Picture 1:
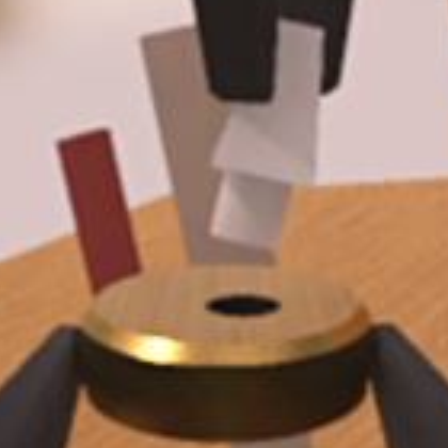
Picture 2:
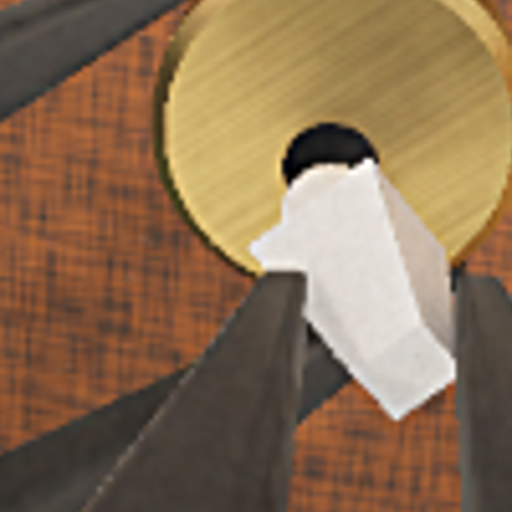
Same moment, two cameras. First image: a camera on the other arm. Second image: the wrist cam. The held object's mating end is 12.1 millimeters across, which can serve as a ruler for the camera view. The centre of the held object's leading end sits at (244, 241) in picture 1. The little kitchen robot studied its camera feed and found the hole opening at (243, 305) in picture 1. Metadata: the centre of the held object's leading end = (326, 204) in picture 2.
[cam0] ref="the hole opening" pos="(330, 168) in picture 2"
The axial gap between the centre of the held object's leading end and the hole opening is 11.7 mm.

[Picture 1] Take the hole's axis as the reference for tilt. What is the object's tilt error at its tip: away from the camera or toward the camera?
The tip is off by 10° toward the camera.
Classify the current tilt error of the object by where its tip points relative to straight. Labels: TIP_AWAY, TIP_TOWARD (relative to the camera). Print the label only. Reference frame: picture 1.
TIP_TOWARD
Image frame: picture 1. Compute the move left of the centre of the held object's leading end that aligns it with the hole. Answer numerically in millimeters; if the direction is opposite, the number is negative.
0.2
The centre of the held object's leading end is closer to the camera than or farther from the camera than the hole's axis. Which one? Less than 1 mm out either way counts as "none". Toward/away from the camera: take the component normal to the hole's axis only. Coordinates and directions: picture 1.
none
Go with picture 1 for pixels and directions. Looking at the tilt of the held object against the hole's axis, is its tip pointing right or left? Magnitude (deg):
Left, 14°
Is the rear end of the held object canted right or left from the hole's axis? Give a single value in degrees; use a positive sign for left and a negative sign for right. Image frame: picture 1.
-14
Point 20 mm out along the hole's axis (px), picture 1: (243, 194)
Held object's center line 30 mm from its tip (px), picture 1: (283, 74)
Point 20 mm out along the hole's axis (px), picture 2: (323, 229)
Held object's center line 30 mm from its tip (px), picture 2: (388, 330)
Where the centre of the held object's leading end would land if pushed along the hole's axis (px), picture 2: (330, 170)
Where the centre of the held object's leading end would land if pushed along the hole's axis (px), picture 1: (244, 305)
